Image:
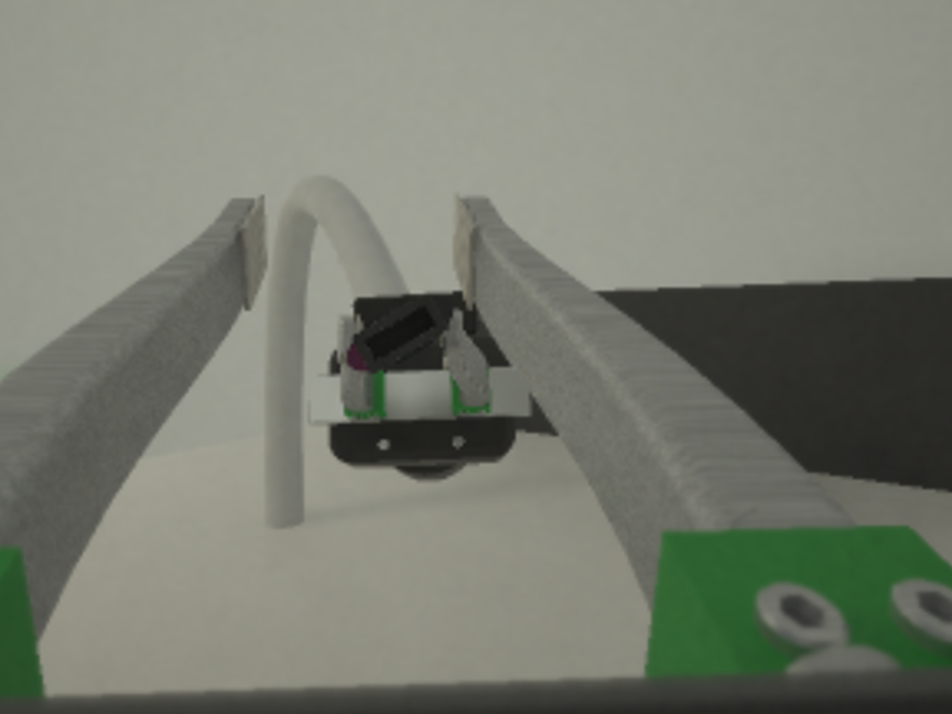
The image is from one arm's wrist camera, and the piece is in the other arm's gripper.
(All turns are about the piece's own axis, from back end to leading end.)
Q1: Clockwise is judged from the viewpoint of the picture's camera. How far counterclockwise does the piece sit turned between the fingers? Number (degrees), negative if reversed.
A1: 27
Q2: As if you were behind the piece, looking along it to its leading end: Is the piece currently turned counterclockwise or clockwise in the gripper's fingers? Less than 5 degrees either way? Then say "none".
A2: clockwise
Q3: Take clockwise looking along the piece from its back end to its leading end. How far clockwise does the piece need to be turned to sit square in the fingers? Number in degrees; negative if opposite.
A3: -27
